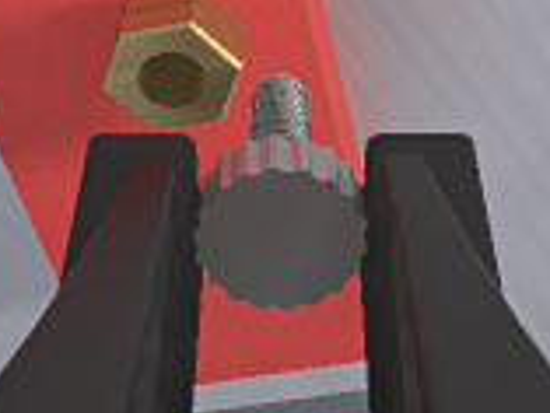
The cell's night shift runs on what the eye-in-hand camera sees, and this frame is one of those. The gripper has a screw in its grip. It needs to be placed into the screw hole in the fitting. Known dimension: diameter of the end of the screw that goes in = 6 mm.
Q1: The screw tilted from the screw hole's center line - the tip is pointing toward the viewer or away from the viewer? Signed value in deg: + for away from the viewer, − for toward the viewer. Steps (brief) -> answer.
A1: Tip at [280, 98]
20 mm back along its center line: [280, 222]
If it were straight, that would be at [279, 247]
The difference has a component of 23.3 px toward the viewer
At about 8.66 px/mm, that's 23.3 / 8.66 = 2.7 mm
Its back end leans asin(2.7 / 20) = 8° that way, so its tip points away from the viewer
Answer: +8

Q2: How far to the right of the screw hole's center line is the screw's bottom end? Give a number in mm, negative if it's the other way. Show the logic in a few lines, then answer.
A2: Tip at [280, 98], screw hole at [172, 80]
Gap along the axis ≈ 1.8 mm
Pushed straight in, it lands at [280, 87]
Its miss has a component of 108.4 px to the right
Scale that way ≈ 10.0 px/mm
Offset = 108.4 / 10.0 = 10.8 mm
Answer: +10.8

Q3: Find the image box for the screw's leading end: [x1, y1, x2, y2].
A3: [251, 73, 309, 123]

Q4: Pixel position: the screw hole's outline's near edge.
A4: [173, 52]

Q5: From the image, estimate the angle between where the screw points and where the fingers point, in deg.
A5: 10
